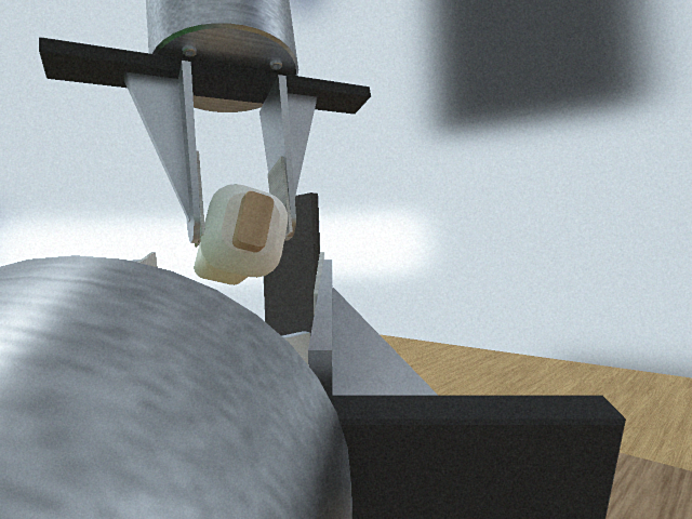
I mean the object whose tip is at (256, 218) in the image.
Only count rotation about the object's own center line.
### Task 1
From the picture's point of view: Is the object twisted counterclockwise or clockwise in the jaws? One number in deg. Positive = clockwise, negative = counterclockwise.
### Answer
17
